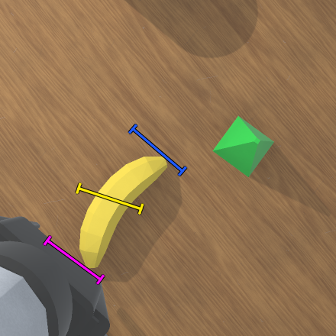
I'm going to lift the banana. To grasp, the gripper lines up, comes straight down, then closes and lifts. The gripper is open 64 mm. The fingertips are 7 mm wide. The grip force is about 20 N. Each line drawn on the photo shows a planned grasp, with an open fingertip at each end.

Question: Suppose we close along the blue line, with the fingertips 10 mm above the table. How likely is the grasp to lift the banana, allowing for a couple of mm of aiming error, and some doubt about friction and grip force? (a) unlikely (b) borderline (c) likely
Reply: a
